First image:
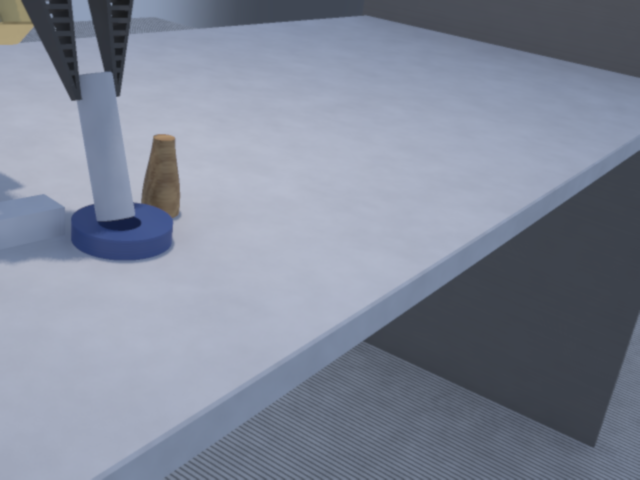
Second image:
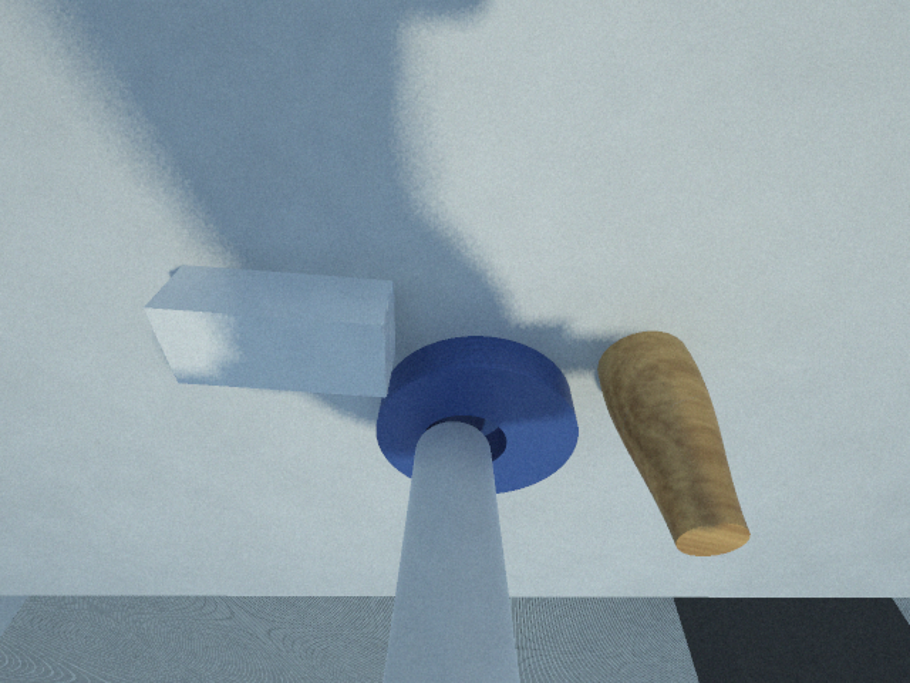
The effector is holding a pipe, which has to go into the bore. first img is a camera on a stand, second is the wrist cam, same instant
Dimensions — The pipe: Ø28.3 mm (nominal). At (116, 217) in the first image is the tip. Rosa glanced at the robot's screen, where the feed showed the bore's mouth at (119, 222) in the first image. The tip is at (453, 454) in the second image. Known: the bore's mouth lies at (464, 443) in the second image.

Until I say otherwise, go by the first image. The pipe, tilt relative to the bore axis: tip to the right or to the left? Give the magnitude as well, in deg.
11 deg right

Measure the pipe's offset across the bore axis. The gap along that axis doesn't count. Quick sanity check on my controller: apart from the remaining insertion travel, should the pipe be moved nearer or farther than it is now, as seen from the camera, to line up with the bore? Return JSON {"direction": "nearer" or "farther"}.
{"direction": "farther"}

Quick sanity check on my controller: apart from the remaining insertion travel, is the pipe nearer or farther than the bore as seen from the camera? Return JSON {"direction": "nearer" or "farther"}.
{"direction": "nearer"}

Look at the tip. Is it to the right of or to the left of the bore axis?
Left

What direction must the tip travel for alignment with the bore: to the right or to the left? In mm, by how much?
2.8 mm right

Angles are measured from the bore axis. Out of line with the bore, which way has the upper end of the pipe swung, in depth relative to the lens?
Away from the lens

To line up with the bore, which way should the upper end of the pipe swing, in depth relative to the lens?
Toward the lens

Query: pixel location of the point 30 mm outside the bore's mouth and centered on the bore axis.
(121, 185)

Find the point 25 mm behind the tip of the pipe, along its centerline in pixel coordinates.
(110, 184)

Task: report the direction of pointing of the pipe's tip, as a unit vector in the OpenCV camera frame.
[0.12, 0.98, 0.17]

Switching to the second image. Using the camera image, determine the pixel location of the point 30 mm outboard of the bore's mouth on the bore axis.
(462, 516)

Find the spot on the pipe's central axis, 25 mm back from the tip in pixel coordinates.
(452, 499)

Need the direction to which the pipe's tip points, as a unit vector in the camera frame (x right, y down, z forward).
[0.00, -0.35, 0.94]

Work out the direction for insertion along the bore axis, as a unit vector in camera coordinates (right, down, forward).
[0.03, -0.65, 0.76]

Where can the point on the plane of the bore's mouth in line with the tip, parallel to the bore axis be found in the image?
(453, 443)

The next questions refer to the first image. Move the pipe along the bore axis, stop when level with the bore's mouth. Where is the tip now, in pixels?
(115, 223)

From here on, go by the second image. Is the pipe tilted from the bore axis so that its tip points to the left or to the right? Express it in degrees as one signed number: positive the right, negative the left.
-1

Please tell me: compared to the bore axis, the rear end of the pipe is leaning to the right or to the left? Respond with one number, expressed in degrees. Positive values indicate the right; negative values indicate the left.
1
